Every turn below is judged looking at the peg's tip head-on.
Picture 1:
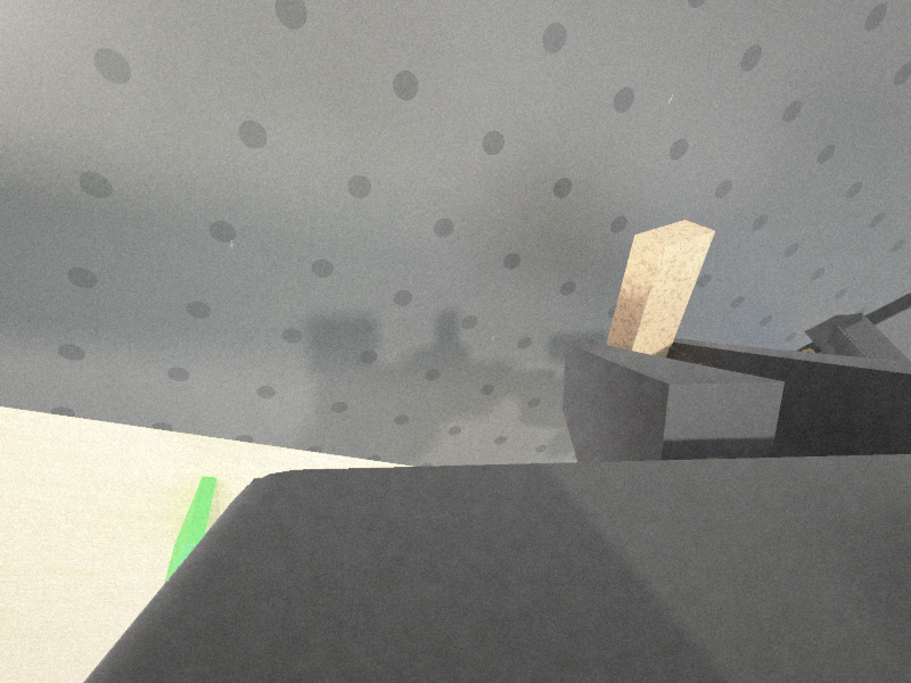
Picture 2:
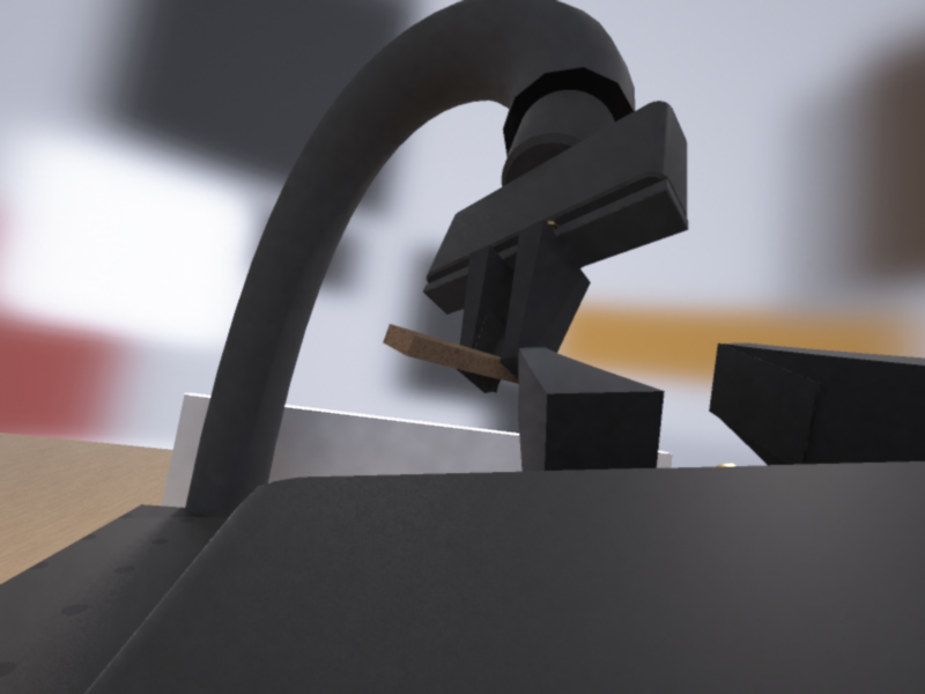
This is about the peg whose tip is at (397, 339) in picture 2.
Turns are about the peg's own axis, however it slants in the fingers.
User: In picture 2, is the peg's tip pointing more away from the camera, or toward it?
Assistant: toward
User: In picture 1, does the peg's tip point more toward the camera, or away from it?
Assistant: away
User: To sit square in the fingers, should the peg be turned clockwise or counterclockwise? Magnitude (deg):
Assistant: 28 degrees counterclockwise
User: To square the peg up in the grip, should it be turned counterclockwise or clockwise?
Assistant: counterclockwise
